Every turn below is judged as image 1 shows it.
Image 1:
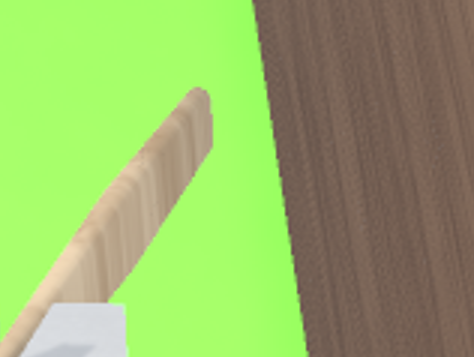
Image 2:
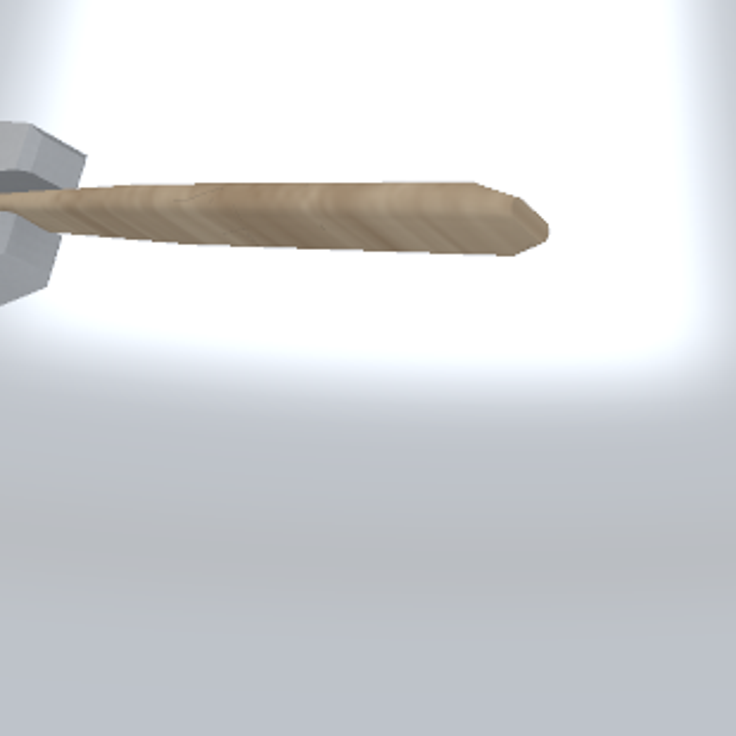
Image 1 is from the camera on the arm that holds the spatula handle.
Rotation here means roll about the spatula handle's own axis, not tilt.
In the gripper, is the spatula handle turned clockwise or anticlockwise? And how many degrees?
anticlockwise, 3.8°
